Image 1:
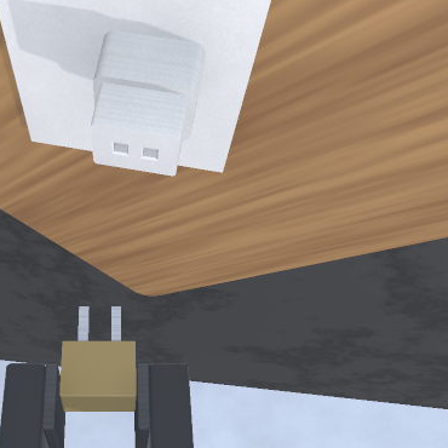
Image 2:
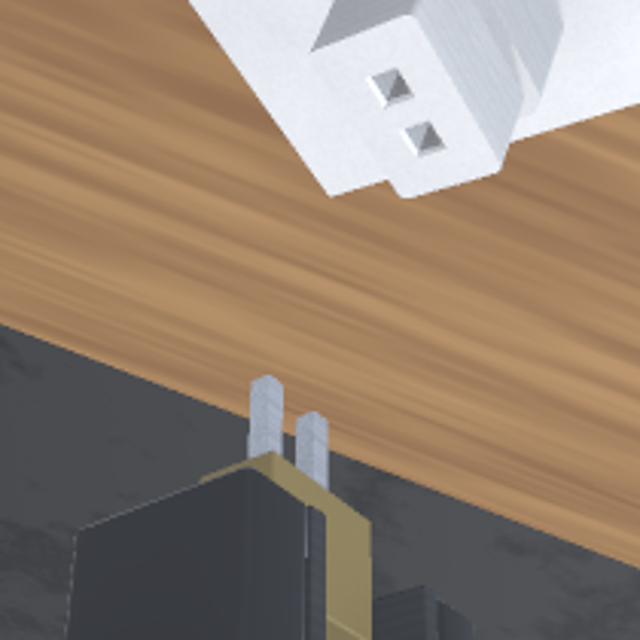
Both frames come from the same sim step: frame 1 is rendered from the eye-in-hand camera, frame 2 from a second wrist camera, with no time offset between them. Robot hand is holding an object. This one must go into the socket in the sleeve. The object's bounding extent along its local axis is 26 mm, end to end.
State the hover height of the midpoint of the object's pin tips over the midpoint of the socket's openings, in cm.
4.5 cm
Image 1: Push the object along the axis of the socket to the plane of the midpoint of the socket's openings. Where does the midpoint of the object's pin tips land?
(134, 152)
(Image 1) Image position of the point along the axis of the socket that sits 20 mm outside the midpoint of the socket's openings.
(120, 218)
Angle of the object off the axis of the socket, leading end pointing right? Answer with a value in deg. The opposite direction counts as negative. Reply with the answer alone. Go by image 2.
-17
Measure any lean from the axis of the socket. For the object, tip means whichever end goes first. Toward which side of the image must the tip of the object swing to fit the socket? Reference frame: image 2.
Right
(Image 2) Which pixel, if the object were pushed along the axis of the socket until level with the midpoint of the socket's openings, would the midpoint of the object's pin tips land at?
(405, 114)
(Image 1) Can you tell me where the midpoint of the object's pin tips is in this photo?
(100, 308)
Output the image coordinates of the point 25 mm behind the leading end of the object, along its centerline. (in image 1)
(98, 399)
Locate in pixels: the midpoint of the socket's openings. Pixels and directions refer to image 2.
(406, 113)
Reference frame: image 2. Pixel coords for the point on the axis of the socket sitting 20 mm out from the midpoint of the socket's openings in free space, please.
(359, 230)
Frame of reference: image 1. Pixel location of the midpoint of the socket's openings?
(134, 151)
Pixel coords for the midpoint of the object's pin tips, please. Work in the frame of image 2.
(290, 401)
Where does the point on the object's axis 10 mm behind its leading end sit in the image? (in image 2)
(288, 483)
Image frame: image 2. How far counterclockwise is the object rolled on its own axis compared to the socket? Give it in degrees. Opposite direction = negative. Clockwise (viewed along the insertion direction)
0
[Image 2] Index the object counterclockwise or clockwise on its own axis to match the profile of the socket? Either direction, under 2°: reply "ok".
ok
